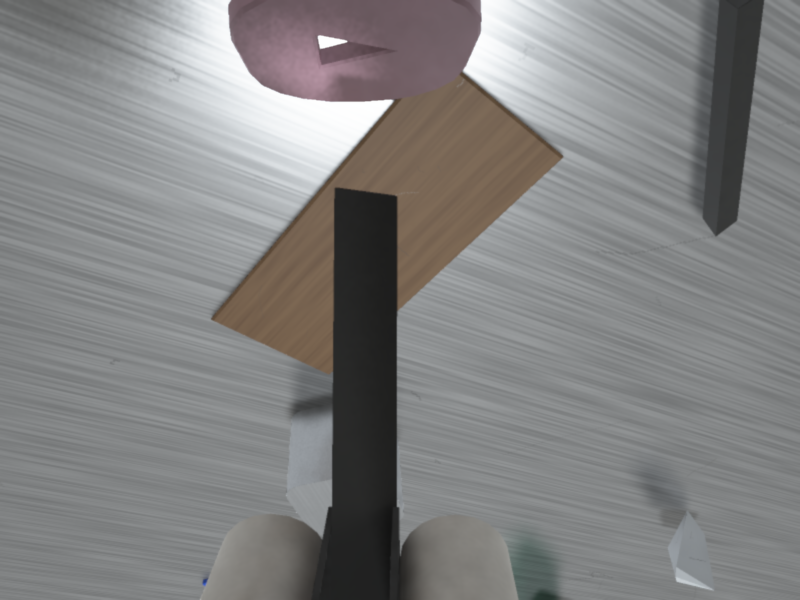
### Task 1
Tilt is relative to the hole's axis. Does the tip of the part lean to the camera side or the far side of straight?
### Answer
It leans to the far side, by 6°.
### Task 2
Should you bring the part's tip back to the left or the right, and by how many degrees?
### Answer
The left, 3°
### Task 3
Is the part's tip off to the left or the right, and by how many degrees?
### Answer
The right, 3°
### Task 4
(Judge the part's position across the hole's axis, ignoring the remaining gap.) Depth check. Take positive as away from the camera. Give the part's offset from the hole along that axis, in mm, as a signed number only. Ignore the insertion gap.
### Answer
+1.2
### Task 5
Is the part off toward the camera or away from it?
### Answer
away
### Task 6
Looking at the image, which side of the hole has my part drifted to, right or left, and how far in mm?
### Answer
Right, 0.9 mm
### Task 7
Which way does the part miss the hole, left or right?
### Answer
right
